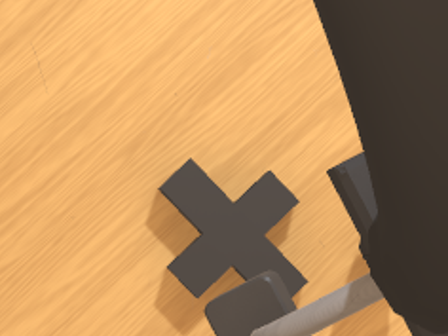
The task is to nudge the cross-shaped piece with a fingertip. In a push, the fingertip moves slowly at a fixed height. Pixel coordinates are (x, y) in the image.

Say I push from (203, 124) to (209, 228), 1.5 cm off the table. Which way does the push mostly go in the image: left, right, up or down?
down

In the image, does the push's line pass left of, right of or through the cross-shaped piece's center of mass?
Left of it

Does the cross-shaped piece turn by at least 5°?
Yes.
